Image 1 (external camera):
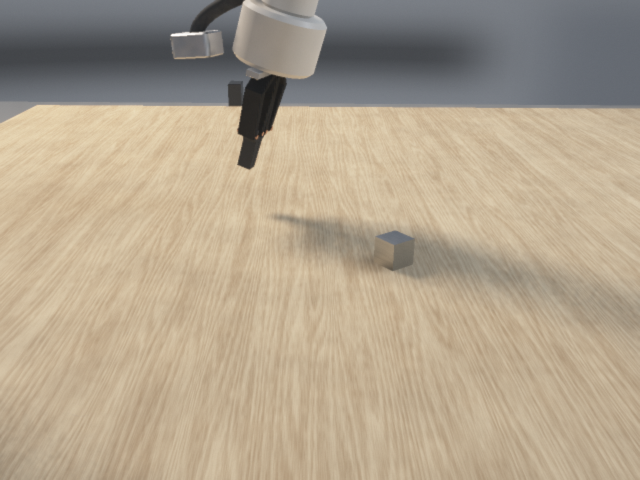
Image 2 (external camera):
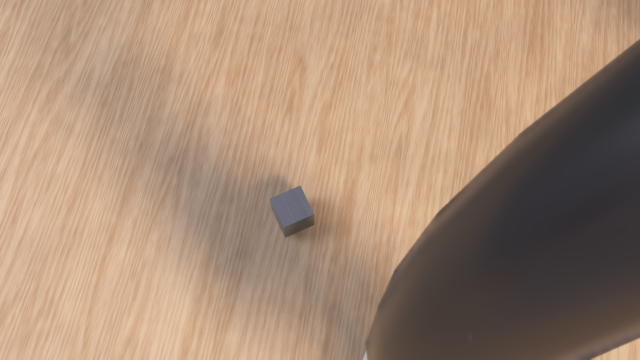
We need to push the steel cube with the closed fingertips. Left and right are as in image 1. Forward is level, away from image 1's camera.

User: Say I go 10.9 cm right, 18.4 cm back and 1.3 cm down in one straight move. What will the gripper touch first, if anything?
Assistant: Nothing
